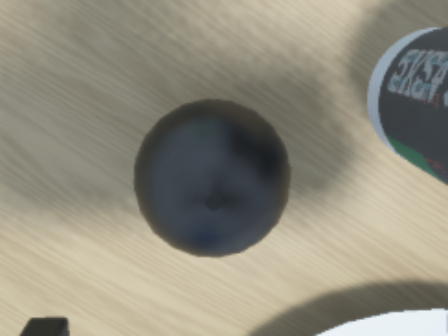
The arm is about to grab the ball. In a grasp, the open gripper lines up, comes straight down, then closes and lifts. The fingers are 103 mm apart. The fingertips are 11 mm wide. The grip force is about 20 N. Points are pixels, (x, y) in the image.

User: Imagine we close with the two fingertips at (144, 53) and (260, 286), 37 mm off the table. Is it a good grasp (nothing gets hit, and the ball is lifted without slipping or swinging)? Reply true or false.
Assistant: true
